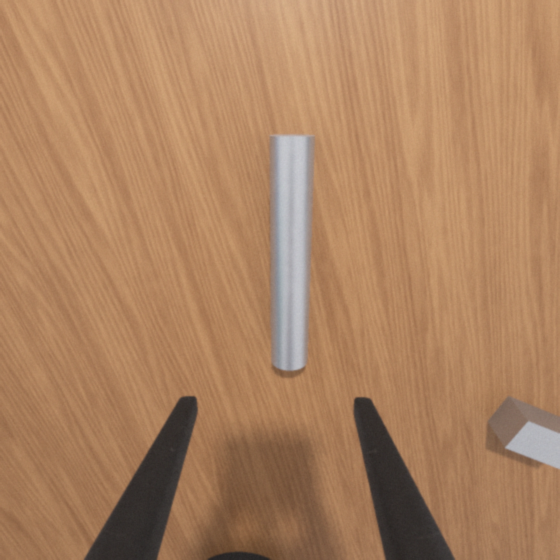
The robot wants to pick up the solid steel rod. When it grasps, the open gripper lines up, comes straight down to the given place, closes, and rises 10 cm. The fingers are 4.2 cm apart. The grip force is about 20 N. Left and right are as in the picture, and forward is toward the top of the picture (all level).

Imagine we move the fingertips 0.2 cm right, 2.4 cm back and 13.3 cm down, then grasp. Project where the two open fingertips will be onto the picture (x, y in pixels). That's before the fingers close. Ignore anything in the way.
(248, 288) and (319, 288)

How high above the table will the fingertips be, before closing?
1.7 cm

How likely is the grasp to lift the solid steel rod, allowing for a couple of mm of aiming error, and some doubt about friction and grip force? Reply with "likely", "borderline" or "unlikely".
borderline

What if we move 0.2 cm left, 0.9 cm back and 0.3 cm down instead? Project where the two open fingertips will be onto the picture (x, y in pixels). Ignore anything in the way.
(194, 422) and (342, 423)

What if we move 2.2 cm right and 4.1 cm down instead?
(281, 328) and (396, 329)

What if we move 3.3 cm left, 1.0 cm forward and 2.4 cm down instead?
(104, 326) and (237, 327)

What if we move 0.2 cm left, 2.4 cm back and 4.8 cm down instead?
(221, 373) and (326, 373)
